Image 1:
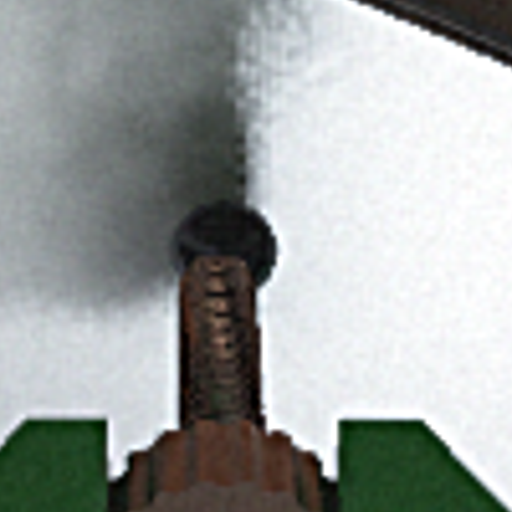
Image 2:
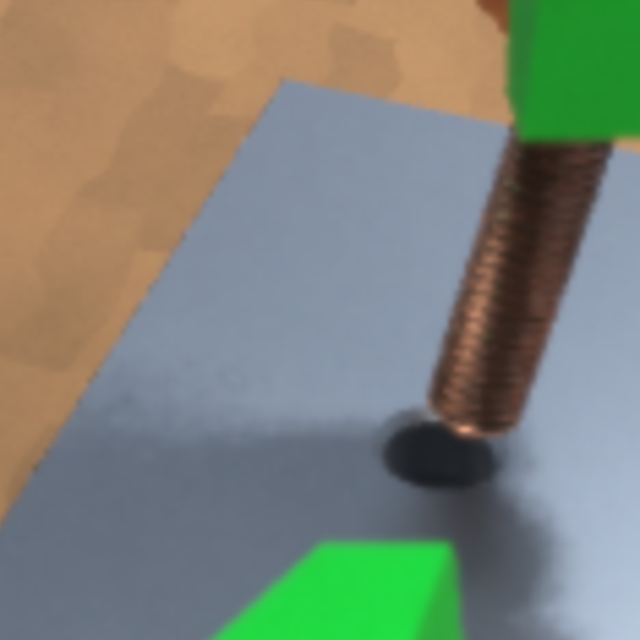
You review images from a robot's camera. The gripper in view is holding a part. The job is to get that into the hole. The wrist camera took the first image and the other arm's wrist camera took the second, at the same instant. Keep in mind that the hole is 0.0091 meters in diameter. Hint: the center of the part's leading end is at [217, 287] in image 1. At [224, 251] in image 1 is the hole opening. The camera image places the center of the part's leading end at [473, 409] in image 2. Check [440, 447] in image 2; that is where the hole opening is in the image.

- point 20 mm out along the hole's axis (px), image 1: [229, 324]
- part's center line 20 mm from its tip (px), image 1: [220, 402]
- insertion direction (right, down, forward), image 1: [0.04, -0.40, 0.91]
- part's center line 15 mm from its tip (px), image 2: [523, 255]
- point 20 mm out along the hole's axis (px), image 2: [458, 240]
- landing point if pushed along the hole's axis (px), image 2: [469, 451]
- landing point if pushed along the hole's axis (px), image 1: [217, 272]
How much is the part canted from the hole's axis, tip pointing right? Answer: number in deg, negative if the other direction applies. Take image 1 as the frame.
1
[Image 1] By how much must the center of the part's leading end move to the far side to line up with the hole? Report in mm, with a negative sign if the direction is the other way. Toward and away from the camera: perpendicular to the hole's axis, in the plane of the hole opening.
-2
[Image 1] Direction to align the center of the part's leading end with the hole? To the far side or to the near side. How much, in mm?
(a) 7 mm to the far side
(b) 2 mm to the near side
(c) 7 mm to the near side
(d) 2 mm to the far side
b
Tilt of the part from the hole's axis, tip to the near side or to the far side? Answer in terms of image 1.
near side
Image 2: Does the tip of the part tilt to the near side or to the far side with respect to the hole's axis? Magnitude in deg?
2° to the near side
